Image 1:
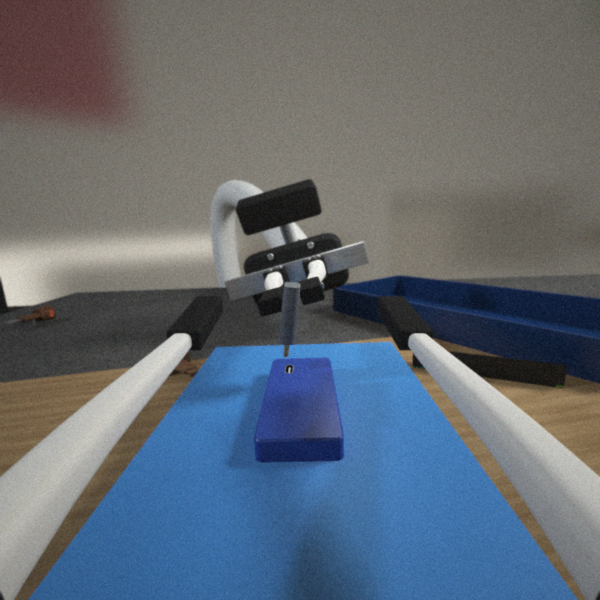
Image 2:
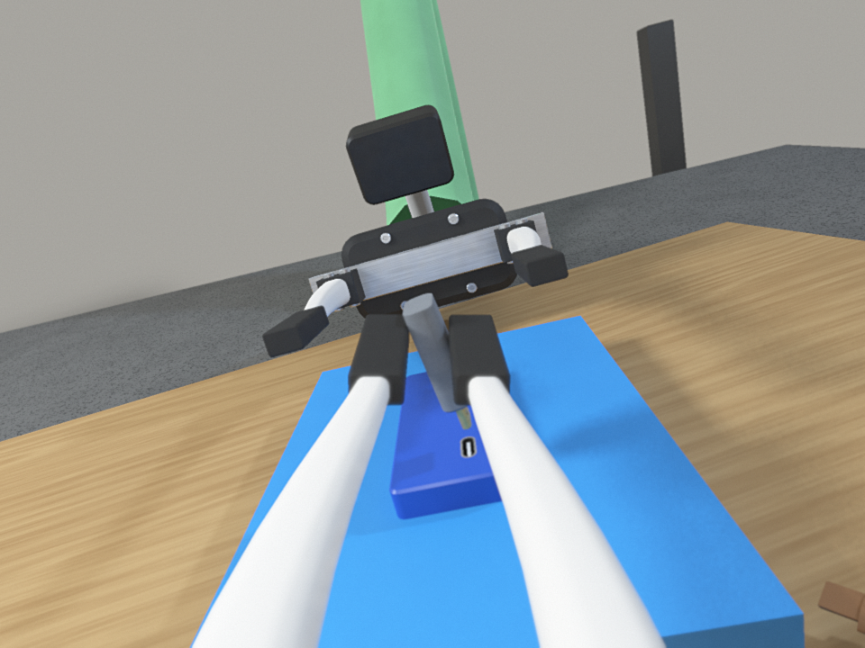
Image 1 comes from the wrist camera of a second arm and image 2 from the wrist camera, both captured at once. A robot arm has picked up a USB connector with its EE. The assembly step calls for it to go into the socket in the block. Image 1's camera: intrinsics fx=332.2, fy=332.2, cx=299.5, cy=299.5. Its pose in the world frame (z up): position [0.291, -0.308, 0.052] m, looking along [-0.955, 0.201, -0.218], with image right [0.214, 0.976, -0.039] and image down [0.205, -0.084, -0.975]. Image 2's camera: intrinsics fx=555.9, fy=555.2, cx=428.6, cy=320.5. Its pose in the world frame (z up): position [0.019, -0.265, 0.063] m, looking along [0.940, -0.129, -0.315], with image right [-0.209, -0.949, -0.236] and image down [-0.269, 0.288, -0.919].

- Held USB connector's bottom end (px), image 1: (286, 353)
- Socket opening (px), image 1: (289, 369)
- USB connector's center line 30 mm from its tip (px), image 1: (291, 292)
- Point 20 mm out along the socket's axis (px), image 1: (287, 329)
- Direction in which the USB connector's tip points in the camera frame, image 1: [-0.10, 0.97, 0.23]
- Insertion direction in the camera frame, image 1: [0.04, 0.98, 0.22]
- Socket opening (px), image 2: (468, 446)
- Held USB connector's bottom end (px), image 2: (466, 421)
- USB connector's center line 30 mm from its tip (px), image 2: (423, 317)
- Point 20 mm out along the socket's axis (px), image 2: (451, 378)
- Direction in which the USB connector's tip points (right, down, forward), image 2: [0.37, 0.88, 0.29]
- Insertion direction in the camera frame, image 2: [0.24, 0.92, 0.32]
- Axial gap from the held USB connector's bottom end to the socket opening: 8 mm
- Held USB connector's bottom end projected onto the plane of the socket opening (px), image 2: (473, 446)
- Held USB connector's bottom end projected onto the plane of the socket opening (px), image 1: (286, 368)
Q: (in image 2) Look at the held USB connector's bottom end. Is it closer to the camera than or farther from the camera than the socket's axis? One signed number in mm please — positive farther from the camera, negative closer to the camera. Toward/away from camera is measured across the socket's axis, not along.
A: -1
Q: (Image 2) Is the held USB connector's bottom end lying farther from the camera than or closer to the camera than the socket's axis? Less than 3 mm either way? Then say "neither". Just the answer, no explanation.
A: neither
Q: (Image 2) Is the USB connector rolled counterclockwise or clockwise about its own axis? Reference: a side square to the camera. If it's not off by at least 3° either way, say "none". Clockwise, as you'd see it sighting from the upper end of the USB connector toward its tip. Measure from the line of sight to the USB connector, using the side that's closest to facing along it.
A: Clockwise
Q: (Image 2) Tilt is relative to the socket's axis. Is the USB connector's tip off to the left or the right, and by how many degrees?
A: The right, 8°
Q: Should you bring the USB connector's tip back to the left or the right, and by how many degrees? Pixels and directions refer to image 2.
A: The left, 8°
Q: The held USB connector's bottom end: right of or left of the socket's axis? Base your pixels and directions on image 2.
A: Right
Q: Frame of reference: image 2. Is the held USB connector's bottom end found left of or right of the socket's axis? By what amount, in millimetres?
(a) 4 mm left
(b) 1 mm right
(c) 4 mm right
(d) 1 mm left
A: b
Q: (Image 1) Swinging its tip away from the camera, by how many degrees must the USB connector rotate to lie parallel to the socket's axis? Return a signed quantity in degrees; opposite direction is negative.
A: -1
